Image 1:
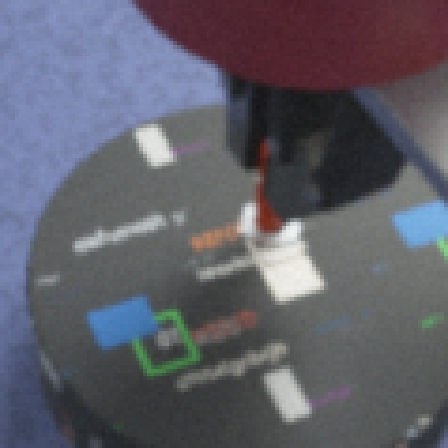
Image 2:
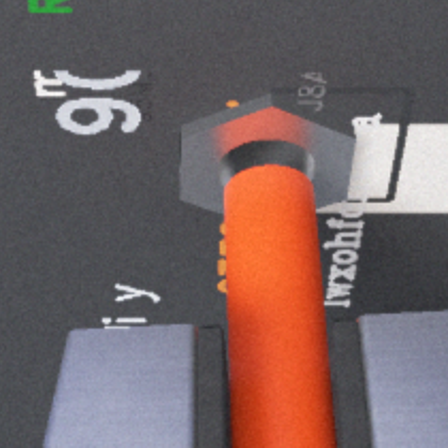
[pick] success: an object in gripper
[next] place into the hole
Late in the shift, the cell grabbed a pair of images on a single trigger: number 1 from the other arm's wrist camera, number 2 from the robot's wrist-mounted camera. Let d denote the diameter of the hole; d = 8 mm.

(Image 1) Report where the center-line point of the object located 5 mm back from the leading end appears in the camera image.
[269, 208]
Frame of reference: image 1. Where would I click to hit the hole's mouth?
[270, 223]
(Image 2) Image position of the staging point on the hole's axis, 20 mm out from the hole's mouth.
[279, 410]
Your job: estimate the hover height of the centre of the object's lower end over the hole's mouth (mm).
1.4 mm
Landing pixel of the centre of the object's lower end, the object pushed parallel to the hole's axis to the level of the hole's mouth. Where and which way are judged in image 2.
[268, 178]
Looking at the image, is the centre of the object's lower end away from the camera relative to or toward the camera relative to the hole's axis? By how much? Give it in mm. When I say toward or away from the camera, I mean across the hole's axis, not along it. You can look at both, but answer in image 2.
Away, 1.1 mm
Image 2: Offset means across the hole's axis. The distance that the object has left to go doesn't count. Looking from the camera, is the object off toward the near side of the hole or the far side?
Far side
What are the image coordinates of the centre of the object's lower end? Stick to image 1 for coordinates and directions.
[267, 221]
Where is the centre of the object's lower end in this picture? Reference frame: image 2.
[269, 193]
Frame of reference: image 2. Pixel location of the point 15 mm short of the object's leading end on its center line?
[279, 369]
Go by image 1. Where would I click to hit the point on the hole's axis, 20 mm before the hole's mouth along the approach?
[278, 169]
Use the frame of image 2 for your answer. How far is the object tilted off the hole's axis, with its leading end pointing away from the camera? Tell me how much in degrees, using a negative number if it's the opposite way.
0.0
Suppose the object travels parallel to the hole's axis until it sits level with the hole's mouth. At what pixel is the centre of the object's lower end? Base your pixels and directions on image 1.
[267, 224]
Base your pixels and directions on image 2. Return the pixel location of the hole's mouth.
[266, 170]
